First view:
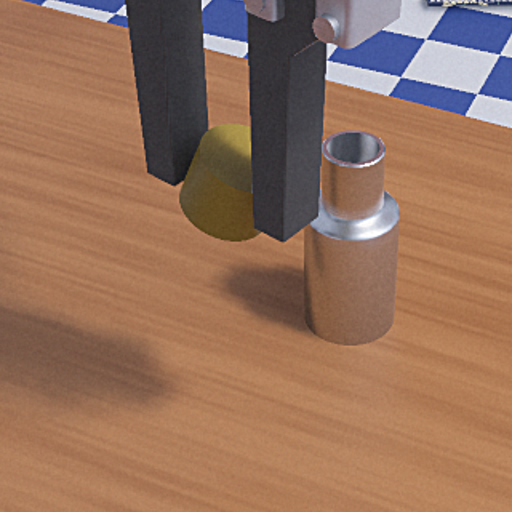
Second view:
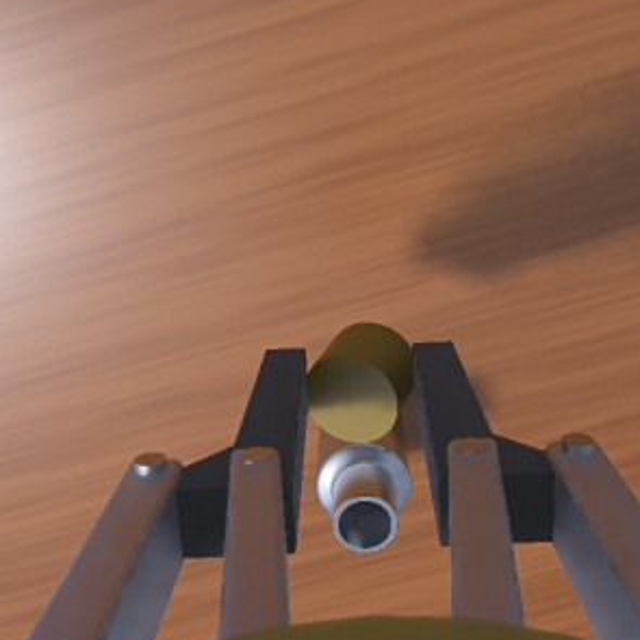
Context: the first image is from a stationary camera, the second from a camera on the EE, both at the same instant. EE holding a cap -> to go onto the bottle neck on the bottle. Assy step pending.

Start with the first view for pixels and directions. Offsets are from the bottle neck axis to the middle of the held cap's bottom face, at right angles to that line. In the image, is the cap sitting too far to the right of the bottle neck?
No

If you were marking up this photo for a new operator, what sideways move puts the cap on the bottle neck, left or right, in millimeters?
Right, 27.5 mm

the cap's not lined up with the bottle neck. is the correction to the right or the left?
to the right

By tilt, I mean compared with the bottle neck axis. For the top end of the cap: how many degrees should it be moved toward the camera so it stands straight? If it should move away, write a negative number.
-8°

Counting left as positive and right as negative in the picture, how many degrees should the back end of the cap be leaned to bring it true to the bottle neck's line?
20°

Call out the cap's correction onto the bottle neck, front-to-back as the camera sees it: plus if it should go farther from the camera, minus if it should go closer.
+27.8 mm
